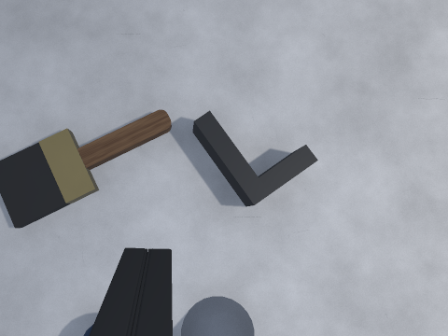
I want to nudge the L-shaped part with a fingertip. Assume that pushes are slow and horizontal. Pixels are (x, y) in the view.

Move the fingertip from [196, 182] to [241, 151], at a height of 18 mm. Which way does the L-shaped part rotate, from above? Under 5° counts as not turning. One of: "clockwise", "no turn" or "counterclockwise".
clockwise
